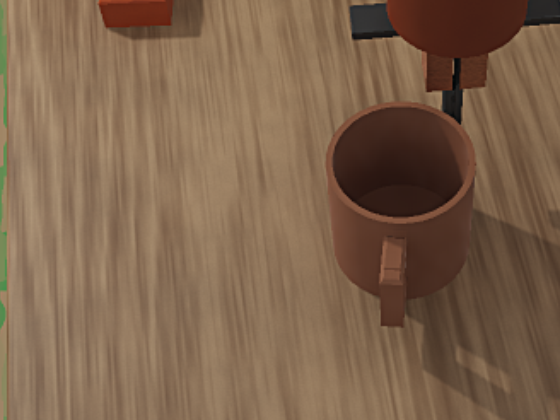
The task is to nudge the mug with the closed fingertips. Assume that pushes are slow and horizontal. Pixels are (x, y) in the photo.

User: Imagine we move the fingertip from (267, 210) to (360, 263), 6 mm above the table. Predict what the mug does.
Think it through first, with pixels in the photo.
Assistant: In the photo, it goes mostly right.
The center of mass is at (400, 217). Projected to the push's height, it's at (400, 243).
The push's line passes below the center of mass.
Pushing right, below the center of mass, turns it counterclockwise.
Answer: It slides, and turns counterclockwise by about 20° (seen from above).
